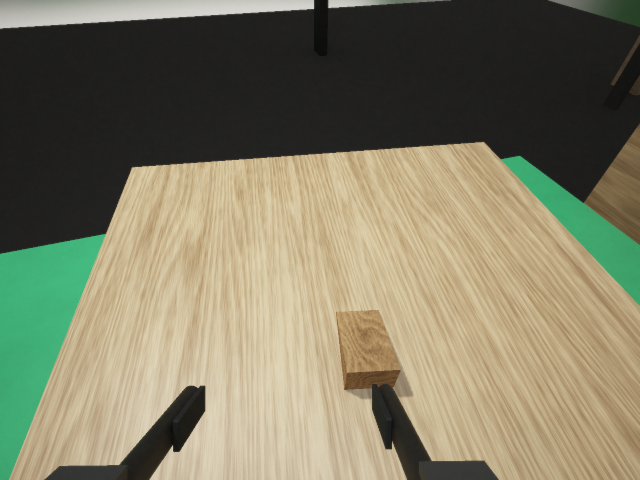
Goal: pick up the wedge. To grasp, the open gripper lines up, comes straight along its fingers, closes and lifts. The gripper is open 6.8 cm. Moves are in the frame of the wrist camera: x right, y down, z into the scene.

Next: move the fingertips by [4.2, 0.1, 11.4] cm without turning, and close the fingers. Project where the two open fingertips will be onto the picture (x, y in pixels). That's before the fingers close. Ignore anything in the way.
[313, 329] and [405, 328]

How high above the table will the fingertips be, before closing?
0.8 cm

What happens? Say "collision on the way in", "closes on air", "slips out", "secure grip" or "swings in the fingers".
secure grip

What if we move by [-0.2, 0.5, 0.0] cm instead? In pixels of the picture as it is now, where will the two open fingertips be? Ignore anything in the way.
[199, 409] and [365, 407]

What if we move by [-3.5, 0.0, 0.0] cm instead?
[119, 398] and [286, 396]

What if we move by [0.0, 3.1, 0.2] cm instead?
[207, 470] and [370, 468]

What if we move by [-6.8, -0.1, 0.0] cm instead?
[38, 396] and [206, 394]

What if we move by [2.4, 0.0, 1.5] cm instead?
[268, 382] and [418, 381]

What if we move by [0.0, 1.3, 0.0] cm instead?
[205, 430] and [371, 428]

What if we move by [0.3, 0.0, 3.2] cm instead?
[233, 369] and [368, 367]
